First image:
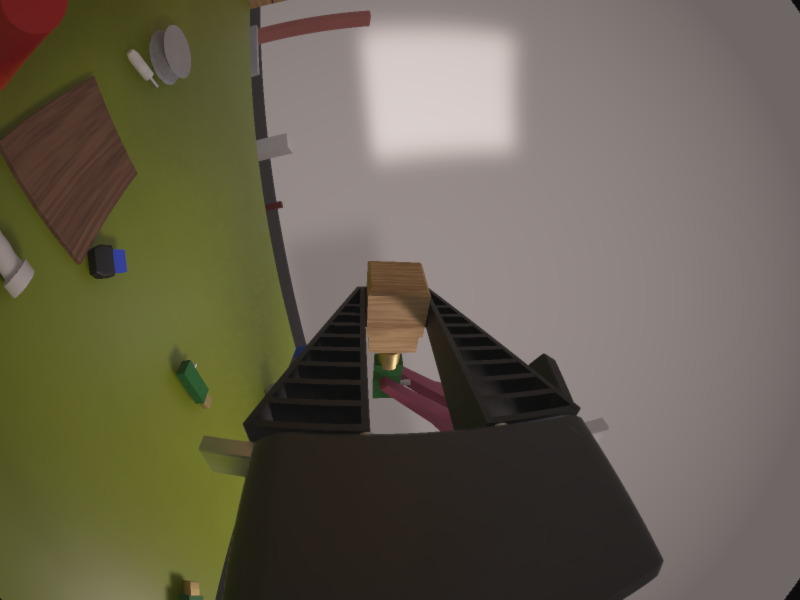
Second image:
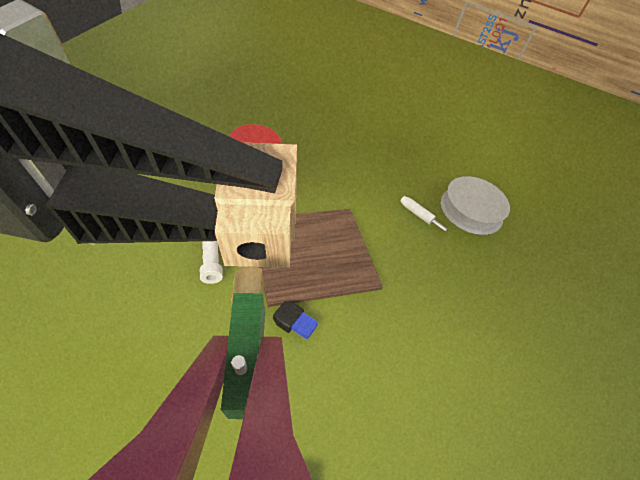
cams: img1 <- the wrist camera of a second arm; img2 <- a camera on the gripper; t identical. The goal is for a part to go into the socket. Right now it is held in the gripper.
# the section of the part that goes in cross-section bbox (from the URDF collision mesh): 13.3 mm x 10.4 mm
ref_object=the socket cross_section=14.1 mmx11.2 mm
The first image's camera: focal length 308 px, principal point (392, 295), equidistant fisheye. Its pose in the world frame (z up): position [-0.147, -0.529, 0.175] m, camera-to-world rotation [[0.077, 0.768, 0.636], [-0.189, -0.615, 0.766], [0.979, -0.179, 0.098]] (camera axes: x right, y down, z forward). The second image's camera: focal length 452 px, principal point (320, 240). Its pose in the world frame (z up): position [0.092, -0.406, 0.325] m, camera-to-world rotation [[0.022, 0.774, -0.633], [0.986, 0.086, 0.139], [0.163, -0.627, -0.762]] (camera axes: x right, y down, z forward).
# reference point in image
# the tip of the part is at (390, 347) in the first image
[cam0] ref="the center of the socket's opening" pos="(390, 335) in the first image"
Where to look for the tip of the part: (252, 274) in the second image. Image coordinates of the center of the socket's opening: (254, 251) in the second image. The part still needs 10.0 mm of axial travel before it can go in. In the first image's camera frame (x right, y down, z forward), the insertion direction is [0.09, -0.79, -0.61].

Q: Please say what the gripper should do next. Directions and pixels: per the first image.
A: It's lined up and straight, so guide it straight in.
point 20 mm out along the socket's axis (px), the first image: (388, 357)
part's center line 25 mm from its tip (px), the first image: (387, 372)
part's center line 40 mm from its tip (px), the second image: (242, 385)
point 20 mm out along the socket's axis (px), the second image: (250, 300)
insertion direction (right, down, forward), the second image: [0.01, -0.87, 0.50]
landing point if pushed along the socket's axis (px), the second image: (254, 250)
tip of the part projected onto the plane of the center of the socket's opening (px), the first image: (391, 335)
